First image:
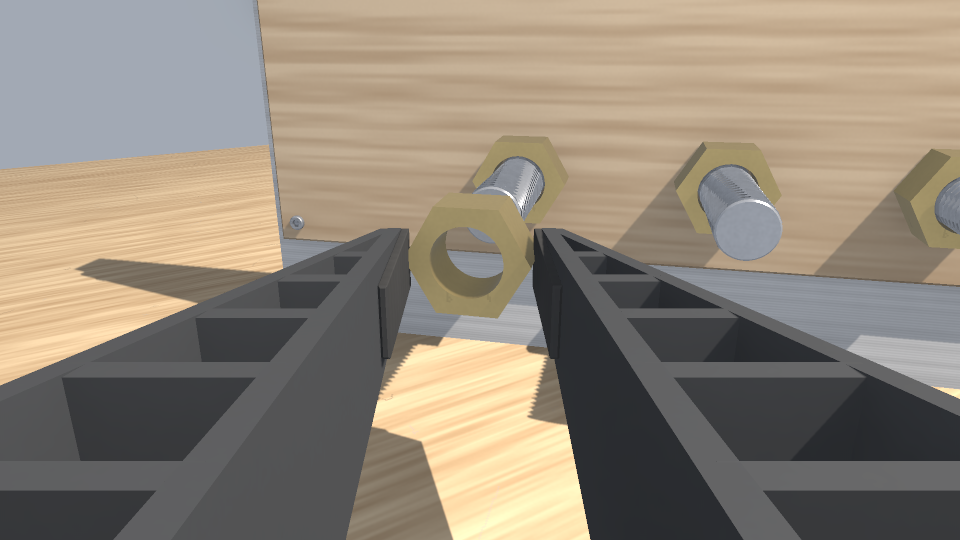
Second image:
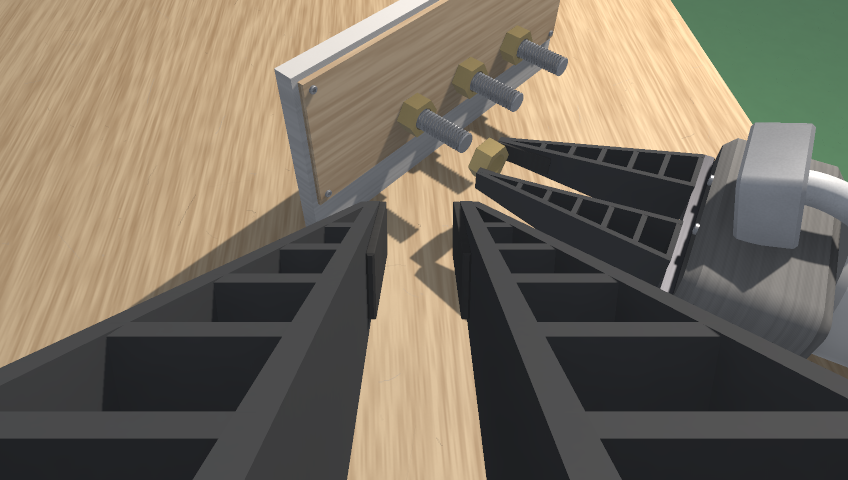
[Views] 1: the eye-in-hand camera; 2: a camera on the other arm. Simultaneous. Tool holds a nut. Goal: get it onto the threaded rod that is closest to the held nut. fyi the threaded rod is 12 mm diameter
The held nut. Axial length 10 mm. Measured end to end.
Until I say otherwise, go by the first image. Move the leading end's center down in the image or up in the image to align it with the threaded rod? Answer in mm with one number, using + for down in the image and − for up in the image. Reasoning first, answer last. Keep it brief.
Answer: Leading end at [479, 245], threaded rod at [491, 216]
Gap along the axis ≈ 10.1 mm
Pushed straight on, it lands at [491, 229]
Its miss has a component of 13.3 px down in the image
Scale that way ≈ 4.9 px/mm
Offset = 13.3 / 4.9 = 2.7 mm
=> -2.7
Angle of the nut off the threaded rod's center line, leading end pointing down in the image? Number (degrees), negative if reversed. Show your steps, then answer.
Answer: Leading end at [479, 245]
10 mm back along its center line: [466, 263]
If it were straight, that would be at [466, 262]
The difference has a component of 0.2 px down in the image
At about 5.57 px/mm, that's 0.2 / 5.57 = 0.0 mm
Its back end leans asin(0.0 / 10) = 0° that way
=> 0
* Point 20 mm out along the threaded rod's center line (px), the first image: [466, 247]
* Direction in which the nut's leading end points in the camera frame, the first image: [0.23, -0.34, 0.91]
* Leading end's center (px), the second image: [480, 156]
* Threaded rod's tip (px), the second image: [466, 143]
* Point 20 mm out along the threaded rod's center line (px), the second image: [496, 161]
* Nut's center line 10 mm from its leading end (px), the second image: [496, 165]
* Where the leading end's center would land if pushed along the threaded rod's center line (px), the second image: [465, 147]
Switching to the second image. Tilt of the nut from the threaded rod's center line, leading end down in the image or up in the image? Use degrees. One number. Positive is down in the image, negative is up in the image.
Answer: 0
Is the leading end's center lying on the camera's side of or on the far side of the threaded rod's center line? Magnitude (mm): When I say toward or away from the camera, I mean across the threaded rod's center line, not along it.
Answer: Far side, 1.9 mm
